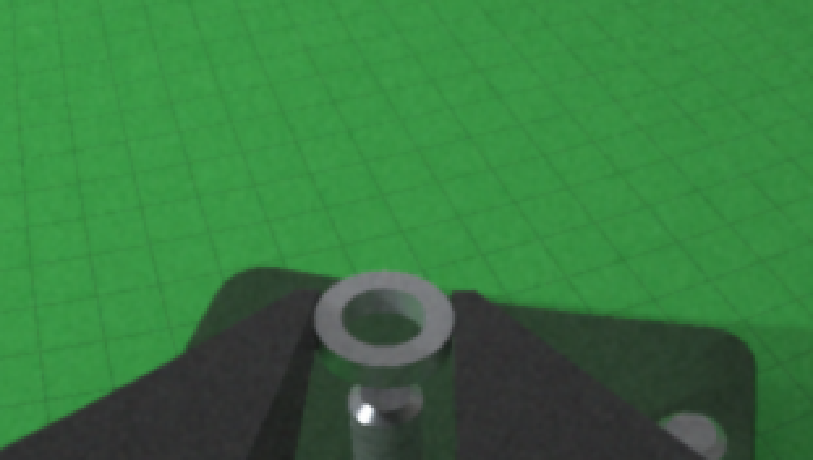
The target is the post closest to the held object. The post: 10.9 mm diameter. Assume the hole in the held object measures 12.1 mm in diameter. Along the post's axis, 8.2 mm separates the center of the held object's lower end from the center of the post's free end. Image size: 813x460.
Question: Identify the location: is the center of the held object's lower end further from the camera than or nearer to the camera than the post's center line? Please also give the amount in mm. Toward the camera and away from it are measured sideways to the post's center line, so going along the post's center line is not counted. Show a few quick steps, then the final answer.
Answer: Lower end at [384, 340], post at [385, 391]
Gap along the axis ≈ 8.2 mm
Pushed straight on, it lands at [386, 377]
Its miss has a component of 14.6 px further from the camera
Scale that way ≈ 4.98 px/mm
Offset = 14.6 / 4.98 = 2.9 mm
Answer: 2.9 mm further

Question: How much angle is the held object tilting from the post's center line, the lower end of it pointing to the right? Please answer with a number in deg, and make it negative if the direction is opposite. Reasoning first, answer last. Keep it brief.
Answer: Lower end at [384, 340]
10 mm back along its center line: [383, 291]
If it were straight, that would be at [381, 292]
The difference has a component of 2.4 px to the right
At about 7.26 px/mm, that's 2.4 / 7.26 = 0.3 mm
Its tail end leans asin(0.3 / 10) = 2° that way, so its lower end points to the left
Answer: -2

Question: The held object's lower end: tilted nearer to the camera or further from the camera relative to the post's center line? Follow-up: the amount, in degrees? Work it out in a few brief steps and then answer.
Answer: If it were straight, the held object would be seen about 43° from end-on
It's seen about 44° from end-on
Its tail end leans 44 - 43 = 1° further from the camera, so its lower end points nearer to the camera
Answer: 1° nearer
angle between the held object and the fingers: 69°
